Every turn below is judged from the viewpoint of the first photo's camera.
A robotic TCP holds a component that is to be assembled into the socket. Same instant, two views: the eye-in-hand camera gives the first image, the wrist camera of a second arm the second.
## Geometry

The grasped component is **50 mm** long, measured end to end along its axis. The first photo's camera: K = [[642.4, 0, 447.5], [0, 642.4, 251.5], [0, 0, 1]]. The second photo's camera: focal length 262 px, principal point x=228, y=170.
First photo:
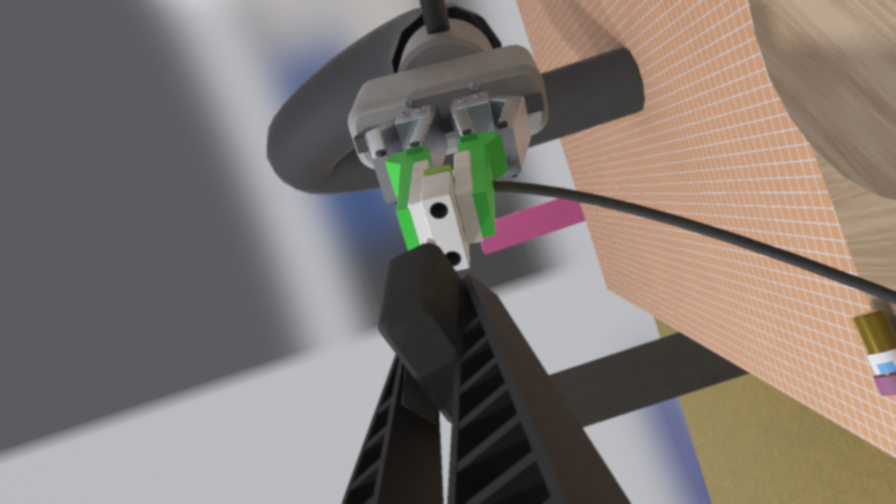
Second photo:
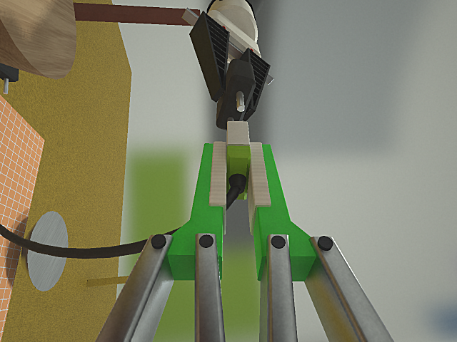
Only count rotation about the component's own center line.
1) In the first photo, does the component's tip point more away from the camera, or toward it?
away
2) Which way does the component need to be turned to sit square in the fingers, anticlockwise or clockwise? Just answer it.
anticlockwise
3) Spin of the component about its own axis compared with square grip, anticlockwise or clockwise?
clockwise
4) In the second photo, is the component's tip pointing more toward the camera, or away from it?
toward
